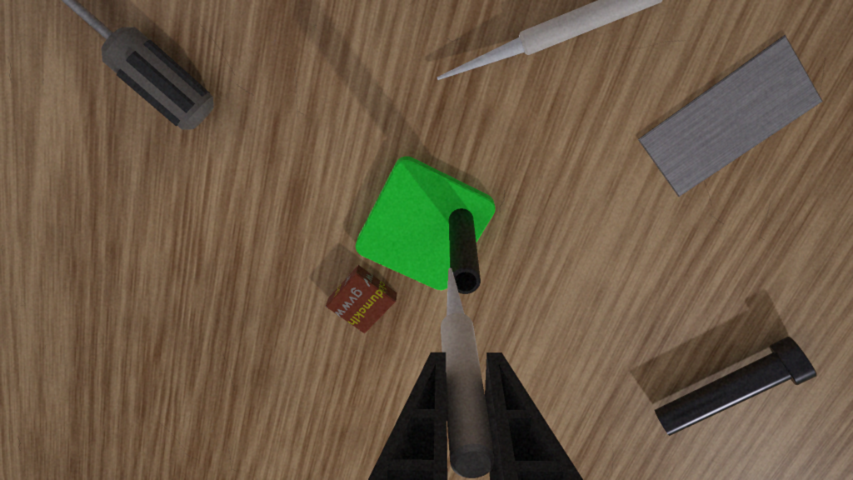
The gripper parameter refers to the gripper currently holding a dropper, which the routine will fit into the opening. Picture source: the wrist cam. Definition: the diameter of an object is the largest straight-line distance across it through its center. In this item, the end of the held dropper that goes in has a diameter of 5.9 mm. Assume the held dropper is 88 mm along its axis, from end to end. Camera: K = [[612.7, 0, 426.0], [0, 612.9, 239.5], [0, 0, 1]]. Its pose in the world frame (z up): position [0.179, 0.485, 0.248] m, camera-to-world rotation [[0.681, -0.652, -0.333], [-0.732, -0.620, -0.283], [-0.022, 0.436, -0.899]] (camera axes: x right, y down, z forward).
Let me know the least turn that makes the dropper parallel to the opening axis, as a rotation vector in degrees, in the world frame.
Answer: [0, -3, 0]
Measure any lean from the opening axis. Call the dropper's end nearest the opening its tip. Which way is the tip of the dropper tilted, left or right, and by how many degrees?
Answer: Left, 2.4 degrees
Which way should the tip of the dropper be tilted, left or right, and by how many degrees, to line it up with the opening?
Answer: Right, 2.4 degrees
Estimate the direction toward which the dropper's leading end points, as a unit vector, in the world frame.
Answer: [-0.05, 0.00, -1.00]
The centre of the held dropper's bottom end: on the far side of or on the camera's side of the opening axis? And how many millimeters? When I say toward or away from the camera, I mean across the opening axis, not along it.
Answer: 10 mm to the camera's side
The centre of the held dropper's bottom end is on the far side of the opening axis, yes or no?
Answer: No
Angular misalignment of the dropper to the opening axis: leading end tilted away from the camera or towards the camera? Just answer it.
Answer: Away
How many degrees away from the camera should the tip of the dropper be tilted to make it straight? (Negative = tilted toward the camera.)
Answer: -1.9°
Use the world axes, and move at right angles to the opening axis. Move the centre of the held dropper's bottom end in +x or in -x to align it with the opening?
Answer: -x
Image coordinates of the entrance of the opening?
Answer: (465, 281)
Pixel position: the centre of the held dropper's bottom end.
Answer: (450, 269)
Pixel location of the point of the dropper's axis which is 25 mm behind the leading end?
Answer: (454, 307)
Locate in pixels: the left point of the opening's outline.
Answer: (454, 282)
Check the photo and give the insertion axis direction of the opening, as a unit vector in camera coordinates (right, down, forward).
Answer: [0.02, -0.44, 0.90]
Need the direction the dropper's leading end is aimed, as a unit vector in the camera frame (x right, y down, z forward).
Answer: [-0.02, -0.40, 0.91]
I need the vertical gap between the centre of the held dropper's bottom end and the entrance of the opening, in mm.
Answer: 10
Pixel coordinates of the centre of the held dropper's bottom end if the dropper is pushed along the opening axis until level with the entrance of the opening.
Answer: (449, 256)
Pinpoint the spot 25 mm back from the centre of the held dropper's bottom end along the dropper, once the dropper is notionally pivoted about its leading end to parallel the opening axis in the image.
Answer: (451, 310)
